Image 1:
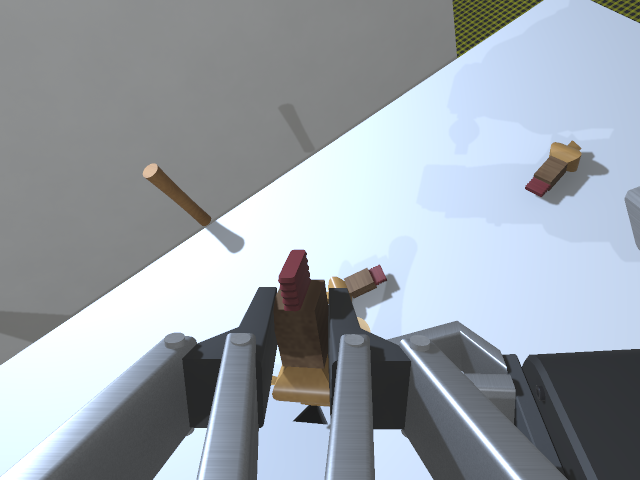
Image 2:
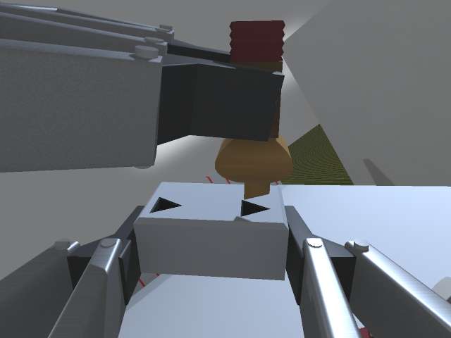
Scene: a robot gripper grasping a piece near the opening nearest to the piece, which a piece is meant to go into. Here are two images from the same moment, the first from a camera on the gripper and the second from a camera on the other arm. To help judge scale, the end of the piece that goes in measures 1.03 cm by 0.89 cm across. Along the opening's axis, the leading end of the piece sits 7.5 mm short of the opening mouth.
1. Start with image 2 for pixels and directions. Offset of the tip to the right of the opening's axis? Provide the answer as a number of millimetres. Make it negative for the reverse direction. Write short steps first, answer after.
Tip at (252, 193), opening at (250, 208)
Gap along the axis ≈ 7.5 mm
Pushed straight in, it lands at (252, 211)
Its miss has a component of 1.4 px to the right
Scale that way ≈ 2.7 px/mm
Offset = 1.4 / 2.7 = 0.5 mm
Final answer: 0.5
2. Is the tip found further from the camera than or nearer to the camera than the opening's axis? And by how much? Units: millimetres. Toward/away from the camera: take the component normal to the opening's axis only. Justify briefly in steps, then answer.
Image 2: tip at (252, 193), opening at (250, 208)
Image 1: tip at (317, 398), opening at (312, 414)
Let g be the gap along the axis, d the offset away from image 2's camera, and s the offset to the right in image 2
s ≈ 0.5 mm
In image 2 it looks 5.2 mm out along the axis: 0.86 g + 0.5 d = 5.2
In image 1 it looks 2.6 mm across the axis (right is positive): -0.94 d + 0.35 s = 2.6
Solving: g = 7.5 mm, d = -2.6 mm
Final answer: 2.6 mm nearer
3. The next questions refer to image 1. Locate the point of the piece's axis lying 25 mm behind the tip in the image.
(307, 344)
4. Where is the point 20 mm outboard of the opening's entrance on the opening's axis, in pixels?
(305, 373)
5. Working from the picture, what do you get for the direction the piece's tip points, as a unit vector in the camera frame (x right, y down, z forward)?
[0.12, 0.87, 0.48]
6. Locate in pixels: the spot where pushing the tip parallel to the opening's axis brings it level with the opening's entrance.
(319, 413)
